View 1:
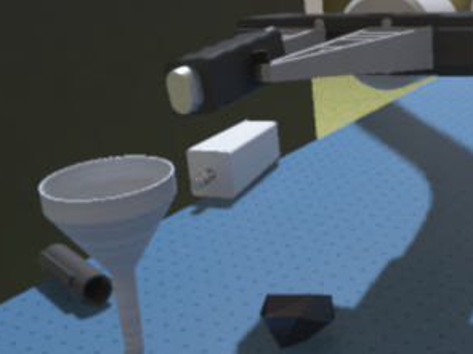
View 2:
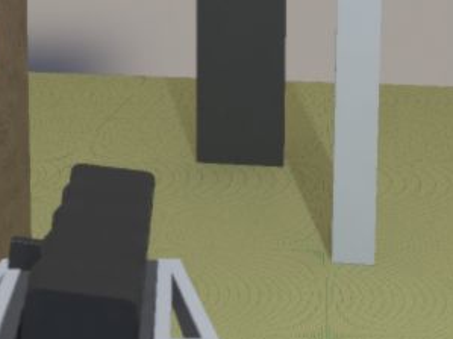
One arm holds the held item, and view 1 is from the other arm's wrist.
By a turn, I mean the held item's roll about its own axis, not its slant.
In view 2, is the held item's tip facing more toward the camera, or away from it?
Away
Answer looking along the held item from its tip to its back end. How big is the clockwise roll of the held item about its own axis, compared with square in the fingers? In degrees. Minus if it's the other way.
-7
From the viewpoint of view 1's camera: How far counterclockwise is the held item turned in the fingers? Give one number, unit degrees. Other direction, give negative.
7
